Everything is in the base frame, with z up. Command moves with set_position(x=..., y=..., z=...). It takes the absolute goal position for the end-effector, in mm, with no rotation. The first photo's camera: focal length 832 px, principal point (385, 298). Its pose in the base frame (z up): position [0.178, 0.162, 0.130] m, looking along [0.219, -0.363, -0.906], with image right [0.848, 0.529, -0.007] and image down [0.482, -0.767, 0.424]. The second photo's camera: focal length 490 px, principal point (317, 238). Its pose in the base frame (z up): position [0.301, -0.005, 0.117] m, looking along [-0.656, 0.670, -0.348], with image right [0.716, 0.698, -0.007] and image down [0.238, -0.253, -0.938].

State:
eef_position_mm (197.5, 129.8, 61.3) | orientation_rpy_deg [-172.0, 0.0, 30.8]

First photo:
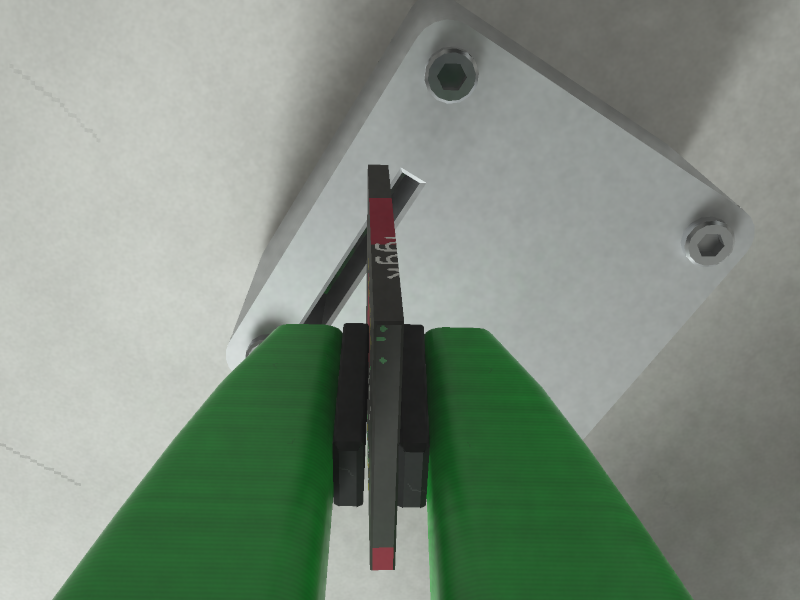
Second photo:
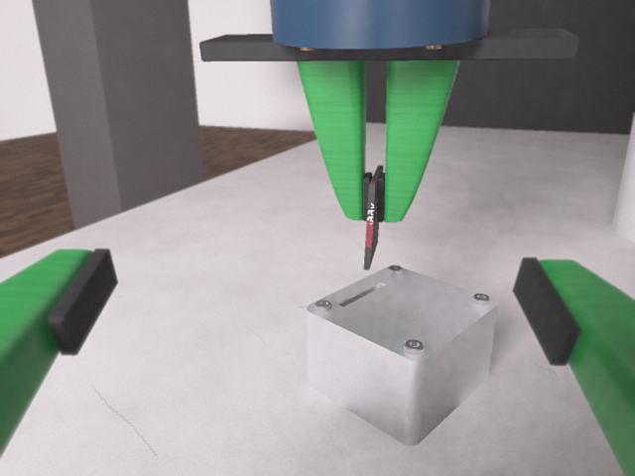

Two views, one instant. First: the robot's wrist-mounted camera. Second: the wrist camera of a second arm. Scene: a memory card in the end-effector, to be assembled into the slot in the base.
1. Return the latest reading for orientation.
[-172.0, 0.0, 30.8]
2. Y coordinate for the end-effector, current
129.8
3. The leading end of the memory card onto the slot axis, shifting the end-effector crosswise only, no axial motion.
set_position(x=197.8, y=124.7, z=61.3)
